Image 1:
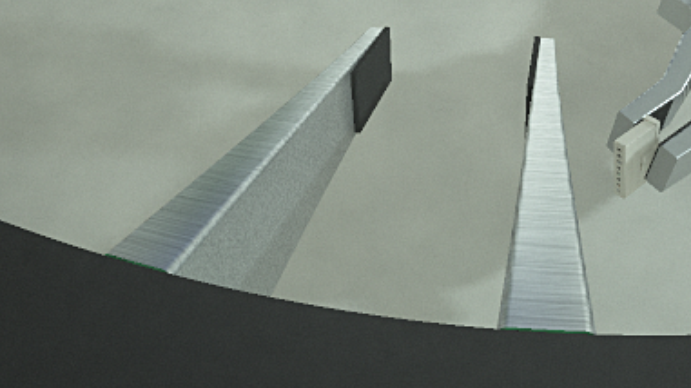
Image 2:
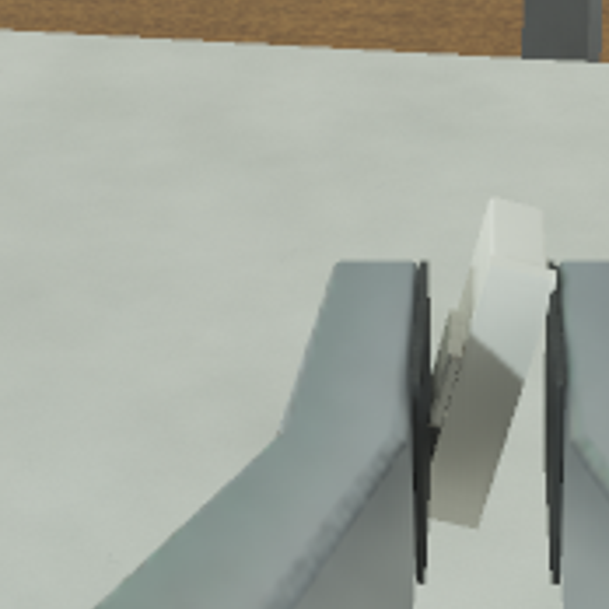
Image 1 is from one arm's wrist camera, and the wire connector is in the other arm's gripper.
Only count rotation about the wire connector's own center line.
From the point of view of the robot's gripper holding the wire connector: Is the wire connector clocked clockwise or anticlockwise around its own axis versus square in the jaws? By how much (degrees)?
15.2° clockwise
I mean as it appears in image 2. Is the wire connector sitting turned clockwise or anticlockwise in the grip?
clockwise
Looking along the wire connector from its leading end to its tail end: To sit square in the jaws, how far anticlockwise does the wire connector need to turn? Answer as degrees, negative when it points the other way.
-15.2
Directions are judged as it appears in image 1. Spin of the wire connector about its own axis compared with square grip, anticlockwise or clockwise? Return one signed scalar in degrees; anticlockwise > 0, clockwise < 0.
+15.2
